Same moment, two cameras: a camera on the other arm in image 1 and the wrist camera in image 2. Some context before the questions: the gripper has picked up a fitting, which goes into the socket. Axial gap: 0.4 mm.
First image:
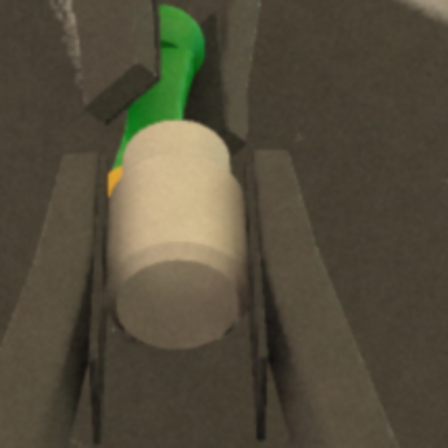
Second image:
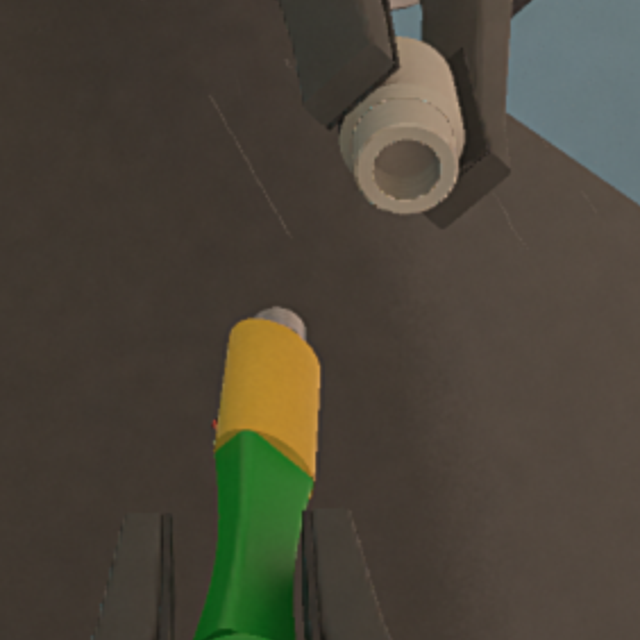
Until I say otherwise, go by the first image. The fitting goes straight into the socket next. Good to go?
No. Swing the fitting's rear end 2.3° left and 2.5° toward the camera, pivoting on its leading end. Move the fitting 5 mm right and 28 mm toward the camera. Then push it straight in.
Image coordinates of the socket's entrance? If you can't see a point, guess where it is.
[176, 160]
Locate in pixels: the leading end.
[139, 324]
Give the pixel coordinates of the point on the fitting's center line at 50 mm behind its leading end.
[156, 101]
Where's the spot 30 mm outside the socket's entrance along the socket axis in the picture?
[174, 18]
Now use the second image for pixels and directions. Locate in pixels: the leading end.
[277, 330]
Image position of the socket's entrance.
[406, 170]
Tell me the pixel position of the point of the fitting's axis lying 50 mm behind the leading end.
[251, 598]
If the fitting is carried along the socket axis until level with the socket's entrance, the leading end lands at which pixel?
[277, 328]
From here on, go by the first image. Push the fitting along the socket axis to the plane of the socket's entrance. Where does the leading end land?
[139, 327]
